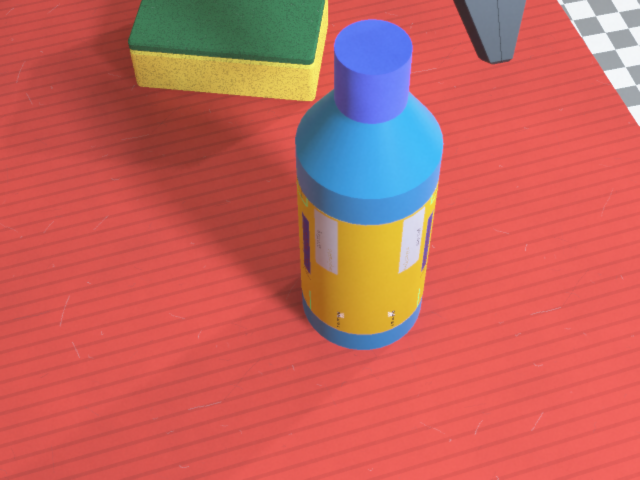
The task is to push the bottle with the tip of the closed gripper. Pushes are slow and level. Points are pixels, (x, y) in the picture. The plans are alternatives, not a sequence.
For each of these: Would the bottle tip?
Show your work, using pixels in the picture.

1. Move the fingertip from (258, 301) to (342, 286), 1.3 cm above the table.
Center of mass: (365, 213)
The push is 1.3 cm up, and the edge of the base is 2.9 cm past the center of mass.
Tipping takes table friction over about 2.2, and most tables have less.
Answer: No

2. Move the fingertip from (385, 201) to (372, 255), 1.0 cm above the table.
Center of mass: (365, 213)
The push is 1.0 cm up, and the edge of the base is 3.0 cm past the center of mass.
Tipping takes table friction over about 3.0, and most tables have less.
Answer: No
